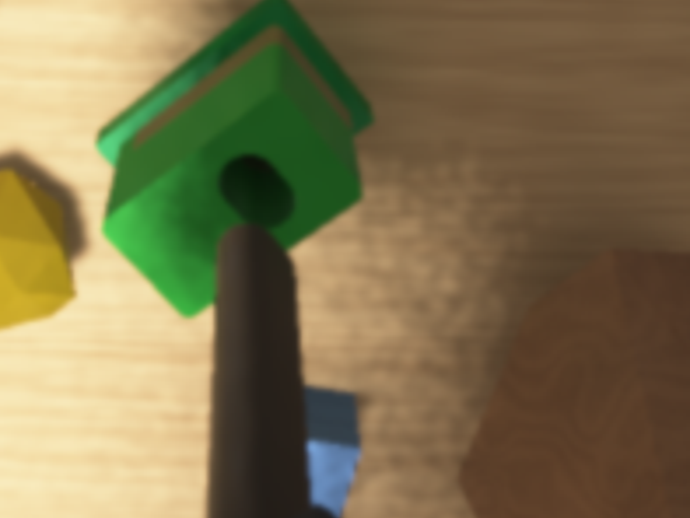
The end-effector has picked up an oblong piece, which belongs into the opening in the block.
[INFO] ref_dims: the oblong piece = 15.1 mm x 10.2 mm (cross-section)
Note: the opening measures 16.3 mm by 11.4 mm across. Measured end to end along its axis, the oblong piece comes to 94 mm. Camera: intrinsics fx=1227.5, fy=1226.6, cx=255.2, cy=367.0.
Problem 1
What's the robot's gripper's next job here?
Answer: It's lined up and straight, so guide it straight in.
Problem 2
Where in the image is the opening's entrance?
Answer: (257, 192)
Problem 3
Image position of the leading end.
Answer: (256, 261)
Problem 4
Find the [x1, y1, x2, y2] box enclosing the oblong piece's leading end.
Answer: [216, 223, 296, 297]
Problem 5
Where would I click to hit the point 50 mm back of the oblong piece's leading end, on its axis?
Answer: (258, 438)
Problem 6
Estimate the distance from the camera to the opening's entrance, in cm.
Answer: 23.0 cm
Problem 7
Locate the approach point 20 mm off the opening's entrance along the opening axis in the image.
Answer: (257, 241)
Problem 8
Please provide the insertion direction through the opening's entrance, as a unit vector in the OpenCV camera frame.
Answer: [0.00, -0.55, 0.84]
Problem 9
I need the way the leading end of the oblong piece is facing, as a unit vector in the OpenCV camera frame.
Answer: [-0.01, -0.54, 0.84]
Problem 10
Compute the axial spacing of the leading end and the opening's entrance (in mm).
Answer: 27.0 mm
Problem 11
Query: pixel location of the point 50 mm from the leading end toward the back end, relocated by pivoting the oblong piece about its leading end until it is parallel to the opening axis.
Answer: (257, 439)
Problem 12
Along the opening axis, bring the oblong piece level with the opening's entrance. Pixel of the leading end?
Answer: (256, 192)
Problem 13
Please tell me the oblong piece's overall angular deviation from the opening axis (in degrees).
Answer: 0.2°
